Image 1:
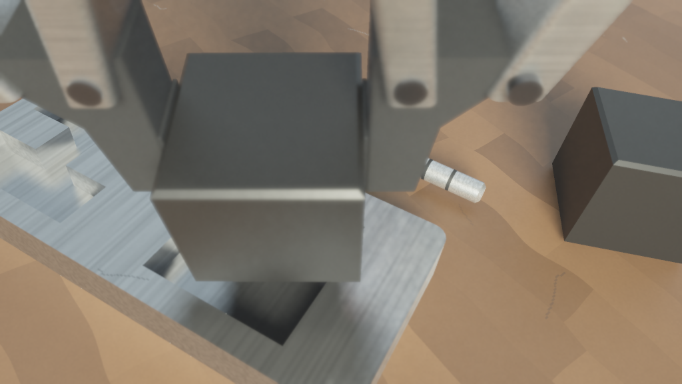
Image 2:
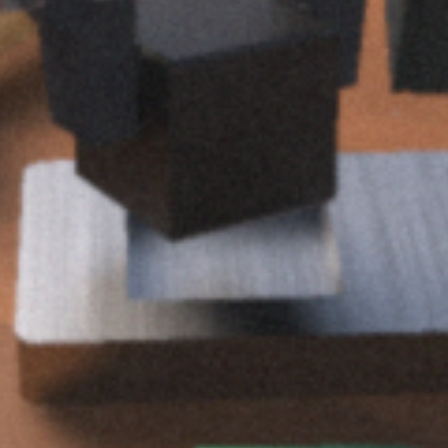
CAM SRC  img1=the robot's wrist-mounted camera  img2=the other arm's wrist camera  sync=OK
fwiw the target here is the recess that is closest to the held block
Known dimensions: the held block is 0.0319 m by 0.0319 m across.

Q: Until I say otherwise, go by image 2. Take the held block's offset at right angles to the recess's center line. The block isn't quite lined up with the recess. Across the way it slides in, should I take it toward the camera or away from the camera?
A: away
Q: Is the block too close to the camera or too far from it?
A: Too close
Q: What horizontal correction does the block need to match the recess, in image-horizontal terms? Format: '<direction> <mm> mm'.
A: right 4.5 mm
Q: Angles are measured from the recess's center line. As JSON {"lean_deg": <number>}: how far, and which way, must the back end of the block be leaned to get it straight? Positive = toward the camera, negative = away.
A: {"lean_deg": 11}
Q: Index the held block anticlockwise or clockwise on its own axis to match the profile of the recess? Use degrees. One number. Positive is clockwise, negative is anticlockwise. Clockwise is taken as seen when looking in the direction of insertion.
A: 29
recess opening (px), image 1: [259, 245]
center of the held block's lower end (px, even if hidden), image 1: [283, 214]
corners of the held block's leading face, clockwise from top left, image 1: [223, 158], [353, 158], [355, 279], [202, 278]
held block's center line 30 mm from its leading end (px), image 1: [266, 117]
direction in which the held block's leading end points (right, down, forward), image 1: [0.01, 0.57, 0.82]
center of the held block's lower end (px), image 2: [203, 191]
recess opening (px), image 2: [229, 234]
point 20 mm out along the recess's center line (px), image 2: [230, 136]
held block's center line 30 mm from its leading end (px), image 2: [203, 21]
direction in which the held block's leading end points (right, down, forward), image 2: [0.01, 0.94, 0.35]
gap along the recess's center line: 11.0 mm
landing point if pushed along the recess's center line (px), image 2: [203, 244]
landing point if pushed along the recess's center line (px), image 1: [283, 245]
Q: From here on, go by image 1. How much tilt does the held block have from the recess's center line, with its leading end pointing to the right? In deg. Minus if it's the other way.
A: 6
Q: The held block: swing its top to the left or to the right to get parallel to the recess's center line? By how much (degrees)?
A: right, 6°
